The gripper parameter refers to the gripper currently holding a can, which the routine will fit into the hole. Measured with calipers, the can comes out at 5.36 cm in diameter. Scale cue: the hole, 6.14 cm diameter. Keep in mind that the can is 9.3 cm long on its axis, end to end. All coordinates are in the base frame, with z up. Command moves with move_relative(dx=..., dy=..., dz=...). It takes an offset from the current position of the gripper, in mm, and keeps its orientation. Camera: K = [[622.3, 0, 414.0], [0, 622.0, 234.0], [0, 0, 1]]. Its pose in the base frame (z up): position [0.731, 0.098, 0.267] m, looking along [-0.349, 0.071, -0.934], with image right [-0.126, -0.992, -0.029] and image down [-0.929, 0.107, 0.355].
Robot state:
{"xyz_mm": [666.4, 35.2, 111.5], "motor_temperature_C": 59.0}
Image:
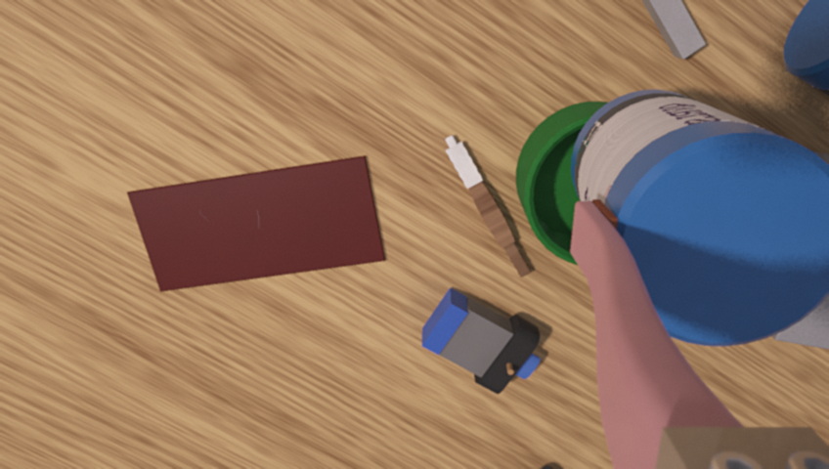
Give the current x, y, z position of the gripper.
[666.4, 35.2, 111.5]

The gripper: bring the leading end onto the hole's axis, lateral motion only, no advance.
move_relative(dx=-20.8, dy=7.0, dz=0.0)

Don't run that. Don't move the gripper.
move_relative(dx=0.0, dy=0.0, dz=0.0)
